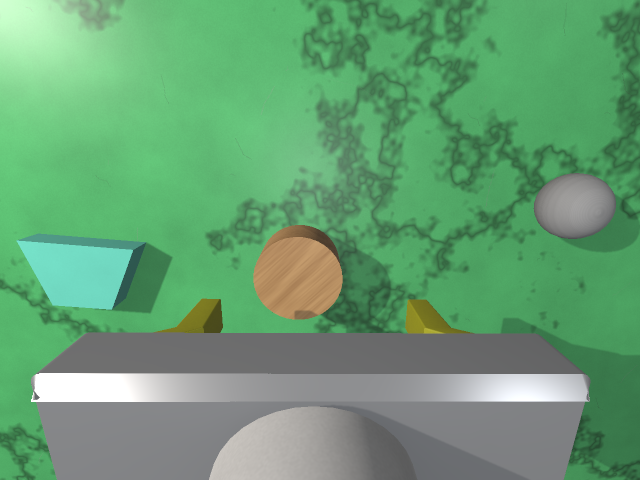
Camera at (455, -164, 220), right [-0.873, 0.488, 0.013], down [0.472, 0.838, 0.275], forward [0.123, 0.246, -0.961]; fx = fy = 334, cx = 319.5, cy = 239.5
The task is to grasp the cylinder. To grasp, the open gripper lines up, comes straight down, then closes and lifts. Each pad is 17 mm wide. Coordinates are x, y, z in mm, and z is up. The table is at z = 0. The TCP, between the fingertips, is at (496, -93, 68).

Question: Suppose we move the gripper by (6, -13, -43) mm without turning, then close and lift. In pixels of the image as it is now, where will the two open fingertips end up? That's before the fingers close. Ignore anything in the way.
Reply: (221, 267) and (371, 268)

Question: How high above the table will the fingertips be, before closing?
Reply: 24 mm

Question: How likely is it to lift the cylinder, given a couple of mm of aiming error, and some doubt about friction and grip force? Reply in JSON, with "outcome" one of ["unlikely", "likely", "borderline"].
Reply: {"outcome": "likely"}
